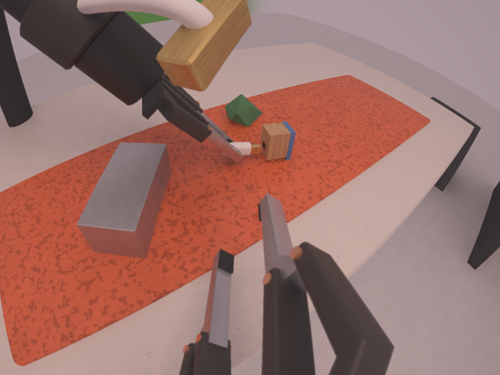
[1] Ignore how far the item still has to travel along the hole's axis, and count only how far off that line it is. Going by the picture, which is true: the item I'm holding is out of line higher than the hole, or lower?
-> lower
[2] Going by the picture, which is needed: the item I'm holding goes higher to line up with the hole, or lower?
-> higher
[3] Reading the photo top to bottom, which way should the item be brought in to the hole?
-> Toward the top
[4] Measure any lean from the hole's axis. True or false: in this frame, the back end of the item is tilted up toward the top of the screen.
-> True
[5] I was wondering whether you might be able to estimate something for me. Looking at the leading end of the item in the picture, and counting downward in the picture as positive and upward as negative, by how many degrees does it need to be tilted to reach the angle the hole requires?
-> -7°
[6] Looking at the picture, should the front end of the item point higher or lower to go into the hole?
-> higher
